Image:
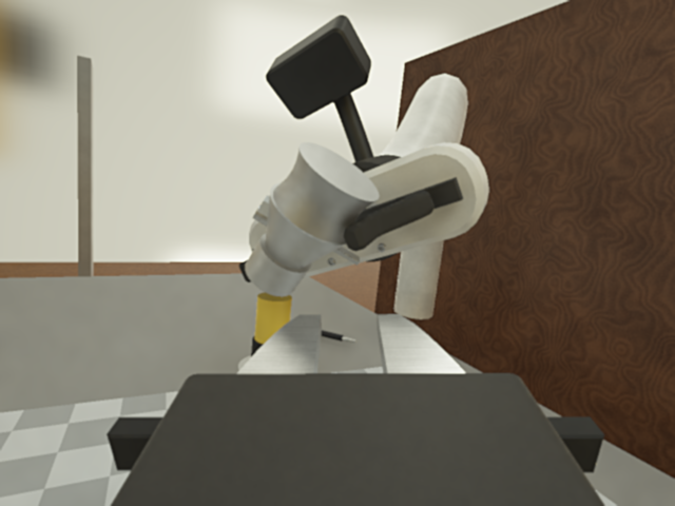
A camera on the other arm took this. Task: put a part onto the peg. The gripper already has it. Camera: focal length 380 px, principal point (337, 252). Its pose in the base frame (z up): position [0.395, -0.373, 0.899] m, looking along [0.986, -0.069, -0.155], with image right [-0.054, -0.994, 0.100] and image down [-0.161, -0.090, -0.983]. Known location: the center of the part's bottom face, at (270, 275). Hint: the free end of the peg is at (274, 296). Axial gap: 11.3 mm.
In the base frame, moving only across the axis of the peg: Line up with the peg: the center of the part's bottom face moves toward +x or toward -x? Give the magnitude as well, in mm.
3.5 mm +x
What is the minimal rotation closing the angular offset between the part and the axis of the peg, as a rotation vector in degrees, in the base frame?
[-27, 22, 0]
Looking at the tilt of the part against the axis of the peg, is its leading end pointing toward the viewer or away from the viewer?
away
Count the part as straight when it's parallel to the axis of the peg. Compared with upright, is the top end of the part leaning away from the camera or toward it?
toward
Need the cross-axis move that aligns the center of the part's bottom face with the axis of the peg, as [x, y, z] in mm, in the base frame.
[3.5, -2.5, 0.0]
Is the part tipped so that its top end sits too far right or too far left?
right
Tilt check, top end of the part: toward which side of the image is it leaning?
Right
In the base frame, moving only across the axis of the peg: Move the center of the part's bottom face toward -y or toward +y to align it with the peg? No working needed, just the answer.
-y
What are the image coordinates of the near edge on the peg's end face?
(274, 301)
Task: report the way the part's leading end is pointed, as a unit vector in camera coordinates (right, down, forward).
[-0.53, 0.71, 0.46]
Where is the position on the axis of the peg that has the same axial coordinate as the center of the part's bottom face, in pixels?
(276, 274)
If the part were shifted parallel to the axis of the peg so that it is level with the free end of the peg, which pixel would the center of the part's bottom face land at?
(269, 298)
